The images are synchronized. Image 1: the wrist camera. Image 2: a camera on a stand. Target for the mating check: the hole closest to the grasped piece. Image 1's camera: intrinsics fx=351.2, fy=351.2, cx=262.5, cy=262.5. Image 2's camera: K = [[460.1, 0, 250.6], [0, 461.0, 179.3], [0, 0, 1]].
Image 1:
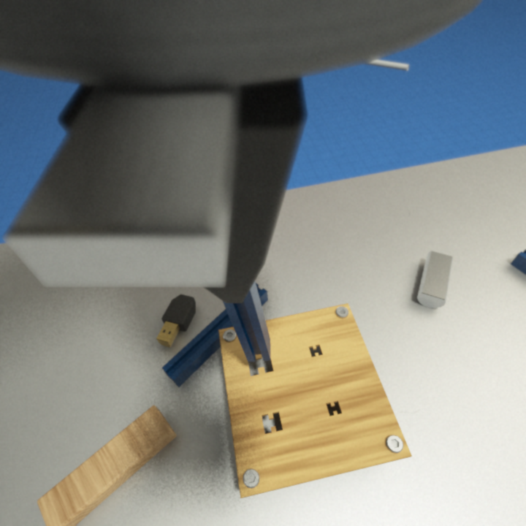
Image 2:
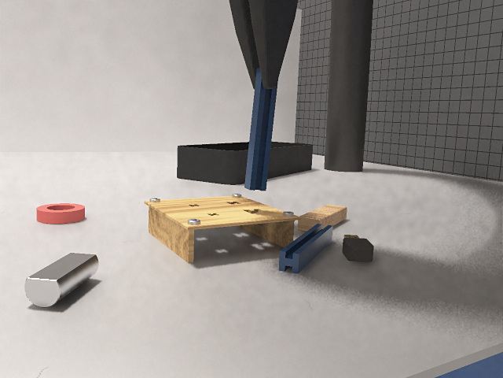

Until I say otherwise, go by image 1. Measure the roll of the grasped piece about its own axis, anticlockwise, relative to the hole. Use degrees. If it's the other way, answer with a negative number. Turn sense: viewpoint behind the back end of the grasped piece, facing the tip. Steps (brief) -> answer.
Across its tip, its midline runs from (248, 351) to (270, 349)
Matched to the hole, that would run from (248, 353) to (270, 347)
So it's rolled about 11° clockwise
Answer: -11

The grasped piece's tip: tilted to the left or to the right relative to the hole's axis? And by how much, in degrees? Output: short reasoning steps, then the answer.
Tip at (259, 350)
30 mm back along its center line: (248, 318)
If it were straight, that would be at (253, 317)
The difference has a component of 5.4 px to the left
At about 2.53 px/mm, that's 5.4 / 2.53 = 2.1 mm
Its back end leans asin(2.1 / 30) = 4° that way, so its tip points to the right
Answer: 4 degrees right
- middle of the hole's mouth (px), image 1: (259, 362)
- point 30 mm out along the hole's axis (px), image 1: (254, 333)
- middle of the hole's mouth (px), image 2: (255, 211)
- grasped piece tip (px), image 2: (255, 189)
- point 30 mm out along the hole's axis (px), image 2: (257, 162)
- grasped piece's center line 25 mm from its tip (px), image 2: (259, 148)
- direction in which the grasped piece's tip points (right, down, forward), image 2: [-0.10, 0.99, 0.10]
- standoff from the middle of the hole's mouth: 13.7 mm
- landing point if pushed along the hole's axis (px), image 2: (254, 211)
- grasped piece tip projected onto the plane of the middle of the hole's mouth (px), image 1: (261, 362)

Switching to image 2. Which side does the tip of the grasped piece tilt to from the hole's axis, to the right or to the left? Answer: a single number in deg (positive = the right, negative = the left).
-4

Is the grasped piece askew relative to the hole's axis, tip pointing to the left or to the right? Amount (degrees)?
4 degrees left
